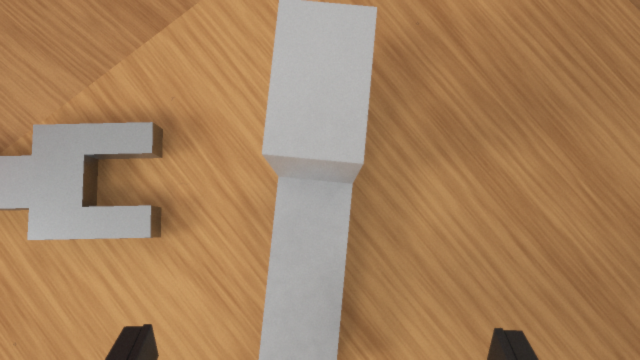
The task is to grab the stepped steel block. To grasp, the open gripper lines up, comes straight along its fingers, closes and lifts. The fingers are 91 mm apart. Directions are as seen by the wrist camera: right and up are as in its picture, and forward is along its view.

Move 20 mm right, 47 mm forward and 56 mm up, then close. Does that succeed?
Yes.
